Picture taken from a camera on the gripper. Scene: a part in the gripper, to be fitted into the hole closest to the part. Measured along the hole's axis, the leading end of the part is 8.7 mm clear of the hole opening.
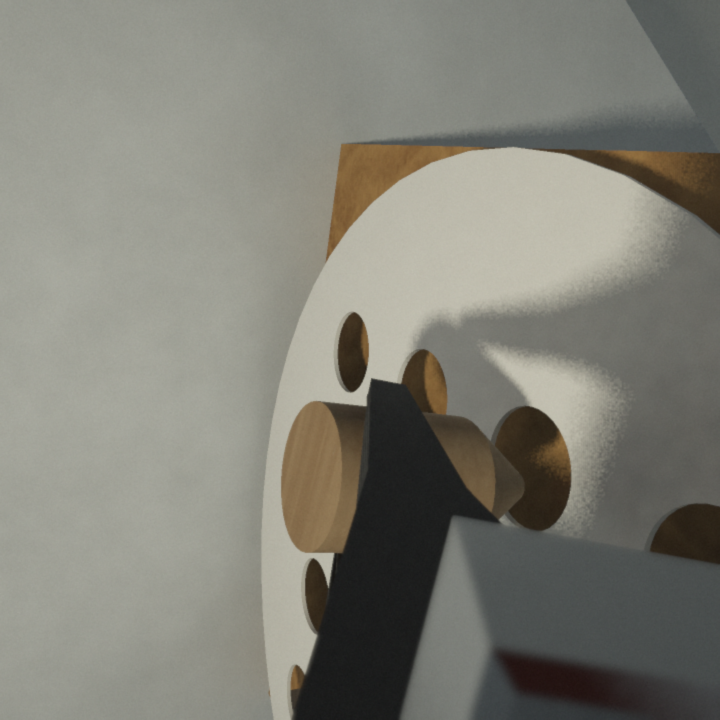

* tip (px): (515, 486)
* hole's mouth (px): (526, 468)
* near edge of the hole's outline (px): (570, 464)
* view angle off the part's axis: 50°
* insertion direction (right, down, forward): [0.89, 0.02, 0.45]
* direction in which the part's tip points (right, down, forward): [0.88, 0.12, 0.45]
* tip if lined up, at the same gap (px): (497, 470)
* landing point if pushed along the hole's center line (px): (545, 484)
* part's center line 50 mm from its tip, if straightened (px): (310, 502)

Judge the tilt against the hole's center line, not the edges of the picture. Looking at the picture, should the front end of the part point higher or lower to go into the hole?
higher

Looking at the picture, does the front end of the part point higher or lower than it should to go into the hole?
lower

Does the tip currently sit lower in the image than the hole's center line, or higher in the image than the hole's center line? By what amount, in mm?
lower, 4.0 mm

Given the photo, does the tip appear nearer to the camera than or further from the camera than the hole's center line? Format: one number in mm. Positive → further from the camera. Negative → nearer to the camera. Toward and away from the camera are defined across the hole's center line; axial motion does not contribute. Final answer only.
-6.0

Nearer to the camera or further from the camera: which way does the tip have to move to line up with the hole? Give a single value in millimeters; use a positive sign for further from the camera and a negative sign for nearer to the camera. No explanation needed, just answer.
6.0

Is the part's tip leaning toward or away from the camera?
It's leaning away from the camera.

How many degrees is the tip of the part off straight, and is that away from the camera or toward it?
2°, away from the camera
